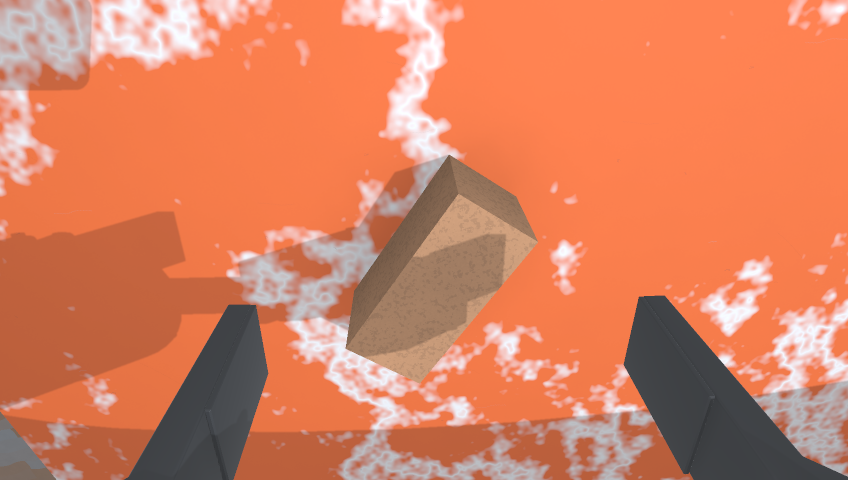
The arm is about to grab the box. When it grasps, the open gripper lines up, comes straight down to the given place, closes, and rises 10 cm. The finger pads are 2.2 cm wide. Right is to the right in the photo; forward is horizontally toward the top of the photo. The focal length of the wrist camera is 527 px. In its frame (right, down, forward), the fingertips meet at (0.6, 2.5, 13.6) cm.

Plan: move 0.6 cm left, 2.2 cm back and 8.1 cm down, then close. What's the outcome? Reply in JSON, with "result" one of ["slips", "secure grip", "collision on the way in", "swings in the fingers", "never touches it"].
{"result": "secure grip"}

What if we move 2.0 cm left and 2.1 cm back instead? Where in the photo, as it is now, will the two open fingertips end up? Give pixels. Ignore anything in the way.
(199, 402) and (545, 392)

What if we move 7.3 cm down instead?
(308, 218) and (557, 214)

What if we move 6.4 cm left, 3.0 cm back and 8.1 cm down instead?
(162, 277) and (392, 272)

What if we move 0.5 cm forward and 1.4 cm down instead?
(271, 292) and (614, 285)

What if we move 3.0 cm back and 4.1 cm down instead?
(302, 335) and (571, 329)

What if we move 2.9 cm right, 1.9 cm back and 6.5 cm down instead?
(387, 271) and (632, 266)

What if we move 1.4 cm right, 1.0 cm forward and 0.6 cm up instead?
(309, 319) and (702, 310)
